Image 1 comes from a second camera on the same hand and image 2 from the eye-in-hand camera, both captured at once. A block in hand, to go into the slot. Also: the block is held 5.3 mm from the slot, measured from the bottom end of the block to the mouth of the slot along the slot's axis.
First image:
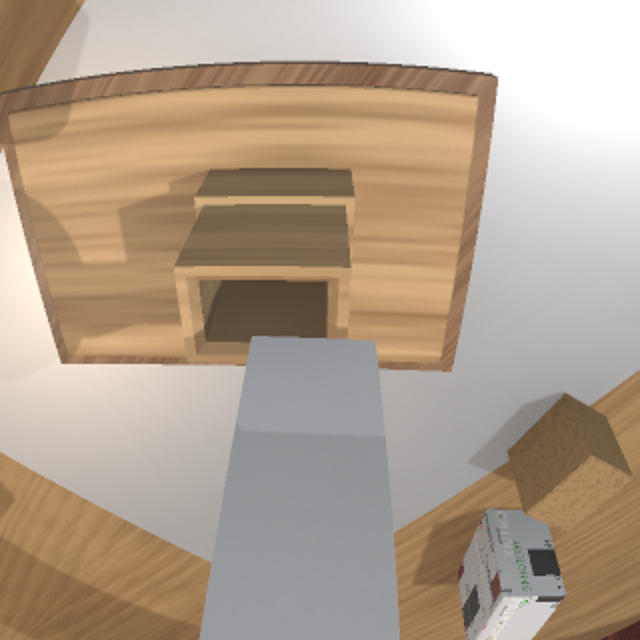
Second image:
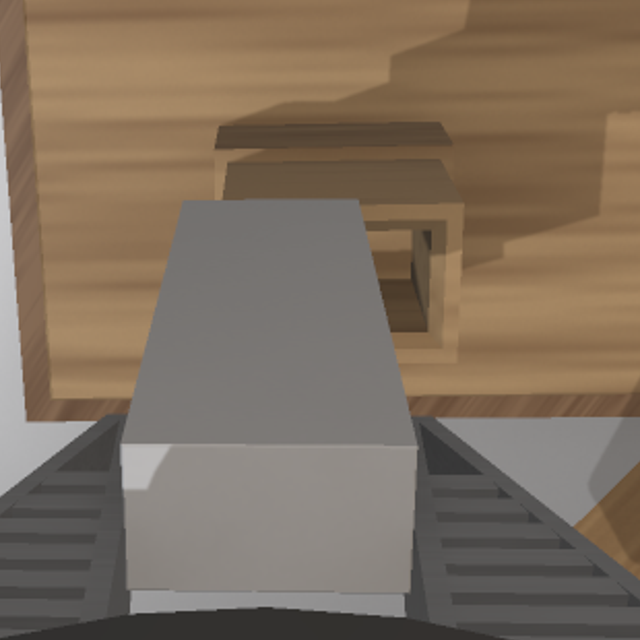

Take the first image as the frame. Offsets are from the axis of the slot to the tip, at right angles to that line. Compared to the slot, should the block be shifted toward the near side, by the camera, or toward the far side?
Toward the near side, 6.0 mm.

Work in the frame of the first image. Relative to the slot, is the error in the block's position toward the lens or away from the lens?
Away from the lens

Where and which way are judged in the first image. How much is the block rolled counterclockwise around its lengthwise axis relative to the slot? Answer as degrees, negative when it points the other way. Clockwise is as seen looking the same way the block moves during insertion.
-1

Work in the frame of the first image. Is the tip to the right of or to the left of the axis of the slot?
Right

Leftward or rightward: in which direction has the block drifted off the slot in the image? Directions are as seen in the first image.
Rightward
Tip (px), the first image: [312, 364]
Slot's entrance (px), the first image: [263, 317]
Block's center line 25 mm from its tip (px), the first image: [308, 462]
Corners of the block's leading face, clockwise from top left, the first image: [251, 335], [375, 340], [369, 392], [254, 388]
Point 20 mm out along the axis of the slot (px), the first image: [252, 384]
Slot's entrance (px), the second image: [341, 286]
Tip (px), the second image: [270, 247]
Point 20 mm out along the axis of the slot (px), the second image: [347, 331]
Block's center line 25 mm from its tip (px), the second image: [269, 301]
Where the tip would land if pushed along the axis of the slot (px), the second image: [270, 237]
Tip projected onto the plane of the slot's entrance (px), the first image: [313, 348]
